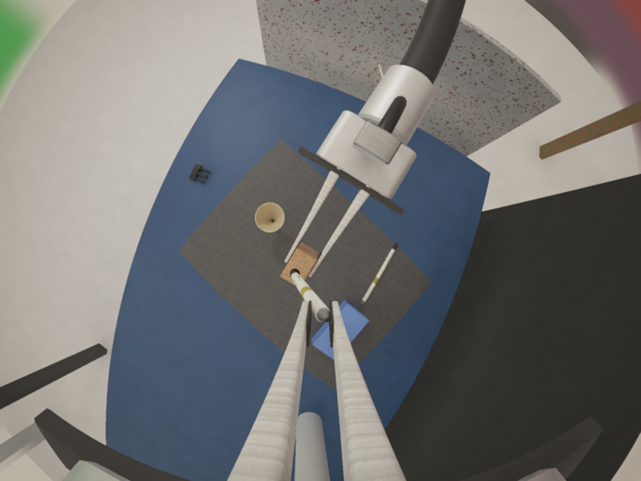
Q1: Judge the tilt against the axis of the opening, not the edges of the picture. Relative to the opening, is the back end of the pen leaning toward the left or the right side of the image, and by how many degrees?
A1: Toward the right side, 12 degrees
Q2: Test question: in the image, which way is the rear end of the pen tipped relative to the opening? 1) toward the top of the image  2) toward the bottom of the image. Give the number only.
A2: 1
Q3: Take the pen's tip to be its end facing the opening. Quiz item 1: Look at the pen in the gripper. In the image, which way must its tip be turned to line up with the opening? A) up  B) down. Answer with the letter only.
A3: A
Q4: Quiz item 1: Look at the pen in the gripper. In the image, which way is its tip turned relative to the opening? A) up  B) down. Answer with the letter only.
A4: B
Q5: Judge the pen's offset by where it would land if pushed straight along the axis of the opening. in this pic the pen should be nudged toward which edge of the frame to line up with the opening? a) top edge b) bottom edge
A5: b
